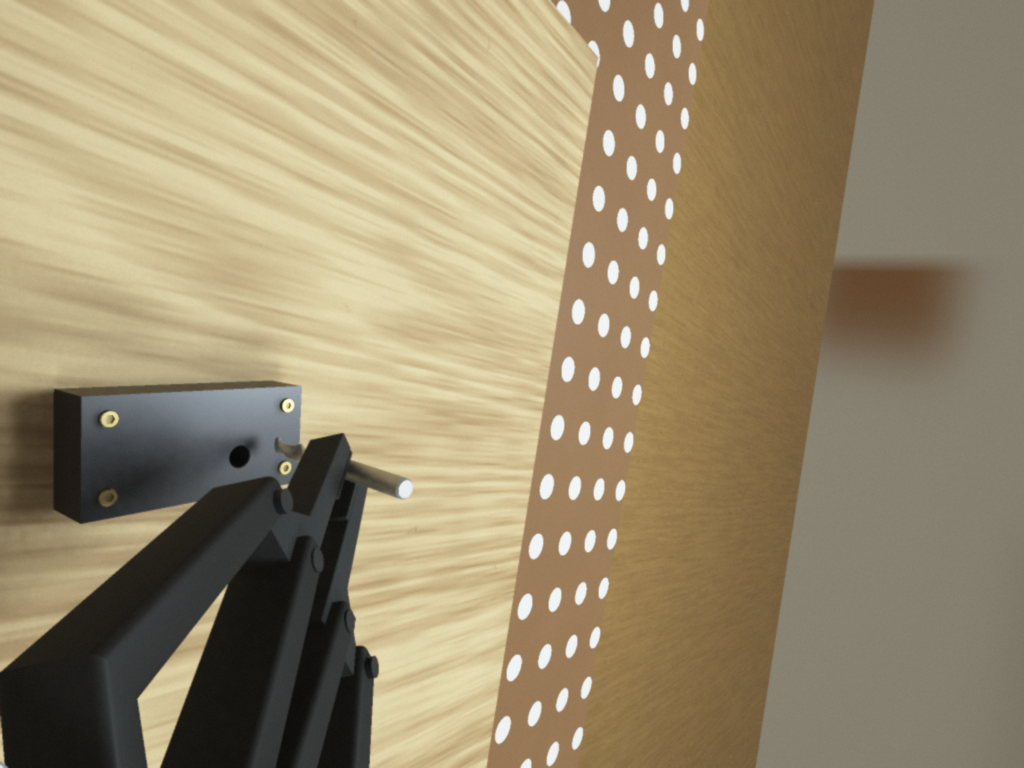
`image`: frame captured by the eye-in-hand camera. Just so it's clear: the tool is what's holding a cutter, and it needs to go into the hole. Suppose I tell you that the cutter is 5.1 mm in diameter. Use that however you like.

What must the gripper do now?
Tilt the cutter's tail end 2° up in the image and 6° away from the camera, pivoting on its leading end. Move the cutter 0.006 m down in the image and 0.006 m towards the camera. Then slide it straight in.
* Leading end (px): (278, 445)
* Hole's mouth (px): (239, 456)
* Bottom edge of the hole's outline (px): (235, 467)
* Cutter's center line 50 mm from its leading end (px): (387, 483)
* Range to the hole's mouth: 19.8 cm
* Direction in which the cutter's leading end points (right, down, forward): [-0.75, -0.12, 0.65]
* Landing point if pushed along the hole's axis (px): (265, 442)
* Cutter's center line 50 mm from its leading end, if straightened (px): (404, 480)
